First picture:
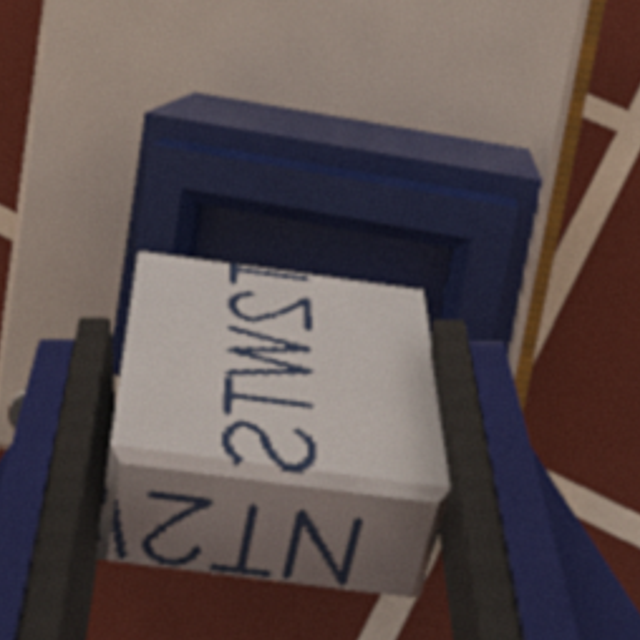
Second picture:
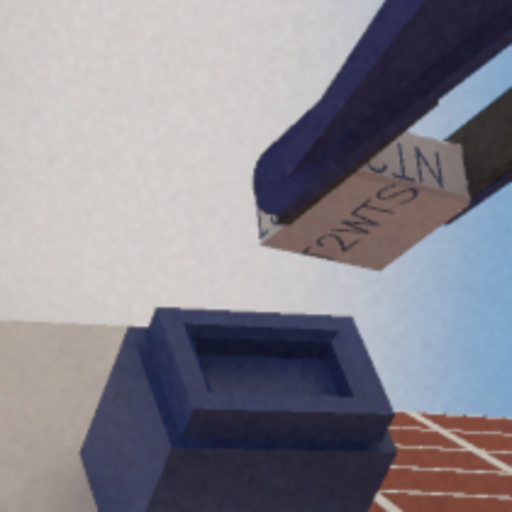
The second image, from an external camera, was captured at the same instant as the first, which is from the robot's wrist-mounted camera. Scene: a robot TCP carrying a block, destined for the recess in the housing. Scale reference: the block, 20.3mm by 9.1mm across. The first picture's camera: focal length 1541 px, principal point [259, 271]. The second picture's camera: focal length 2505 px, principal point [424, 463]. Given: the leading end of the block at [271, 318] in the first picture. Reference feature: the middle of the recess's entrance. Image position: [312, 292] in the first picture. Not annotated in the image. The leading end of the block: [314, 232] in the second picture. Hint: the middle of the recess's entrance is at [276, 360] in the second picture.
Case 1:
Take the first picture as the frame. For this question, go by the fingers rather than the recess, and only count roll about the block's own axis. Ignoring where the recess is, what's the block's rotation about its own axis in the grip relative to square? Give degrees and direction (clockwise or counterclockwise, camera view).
8.9° clockwise
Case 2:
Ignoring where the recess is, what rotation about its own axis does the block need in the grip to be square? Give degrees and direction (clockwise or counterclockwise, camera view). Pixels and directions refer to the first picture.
8.9° counterclockwise
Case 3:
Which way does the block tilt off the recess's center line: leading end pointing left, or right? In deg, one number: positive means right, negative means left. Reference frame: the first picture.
-6.2
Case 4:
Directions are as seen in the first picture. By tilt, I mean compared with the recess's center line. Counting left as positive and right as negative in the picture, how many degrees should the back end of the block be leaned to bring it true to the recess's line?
6.2°
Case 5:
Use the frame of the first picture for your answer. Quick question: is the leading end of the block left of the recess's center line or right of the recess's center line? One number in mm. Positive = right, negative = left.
-0.8
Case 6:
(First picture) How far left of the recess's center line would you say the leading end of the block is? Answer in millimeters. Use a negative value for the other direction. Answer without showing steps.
0.8
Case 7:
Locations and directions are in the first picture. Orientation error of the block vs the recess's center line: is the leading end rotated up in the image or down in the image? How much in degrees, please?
22.1° up
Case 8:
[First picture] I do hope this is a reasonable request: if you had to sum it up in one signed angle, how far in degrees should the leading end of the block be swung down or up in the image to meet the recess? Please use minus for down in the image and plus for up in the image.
-22.1°
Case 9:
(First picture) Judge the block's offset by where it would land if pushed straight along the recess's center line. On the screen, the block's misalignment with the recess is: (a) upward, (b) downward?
(a) upward
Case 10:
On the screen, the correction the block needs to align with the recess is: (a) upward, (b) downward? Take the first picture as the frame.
(b) downward
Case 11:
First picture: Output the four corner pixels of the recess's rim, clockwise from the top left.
[194, 205], [453, 251], [429, 379], [175, 332]
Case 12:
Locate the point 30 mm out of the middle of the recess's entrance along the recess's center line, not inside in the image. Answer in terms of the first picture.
[270, 378]
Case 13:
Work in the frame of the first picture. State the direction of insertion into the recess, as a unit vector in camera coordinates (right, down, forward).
[0.13, -0.18, 0.98]
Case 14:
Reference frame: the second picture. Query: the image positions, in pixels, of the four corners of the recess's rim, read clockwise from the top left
[193, 329], [334, 336], [357, 391], [215, 386]
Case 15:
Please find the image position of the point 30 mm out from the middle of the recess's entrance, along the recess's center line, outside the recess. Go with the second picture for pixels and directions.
[345, 205]
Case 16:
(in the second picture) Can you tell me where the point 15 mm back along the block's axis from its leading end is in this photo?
[375, 183]
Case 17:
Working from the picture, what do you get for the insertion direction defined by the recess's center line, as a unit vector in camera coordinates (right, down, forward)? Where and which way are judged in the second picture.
[-0.35, 0.69, 0.63]
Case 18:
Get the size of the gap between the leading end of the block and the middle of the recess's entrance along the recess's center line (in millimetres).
22.7
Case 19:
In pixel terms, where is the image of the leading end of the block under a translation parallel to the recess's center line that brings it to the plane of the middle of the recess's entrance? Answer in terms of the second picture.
[263, 348]
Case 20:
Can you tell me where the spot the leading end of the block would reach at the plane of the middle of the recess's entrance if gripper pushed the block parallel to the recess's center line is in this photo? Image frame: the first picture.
[302, 263]
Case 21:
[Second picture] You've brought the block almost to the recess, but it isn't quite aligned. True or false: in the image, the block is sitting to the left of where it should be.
True
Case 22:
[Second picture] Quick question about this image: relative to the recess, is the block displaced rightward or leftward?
It's displaced leftward.
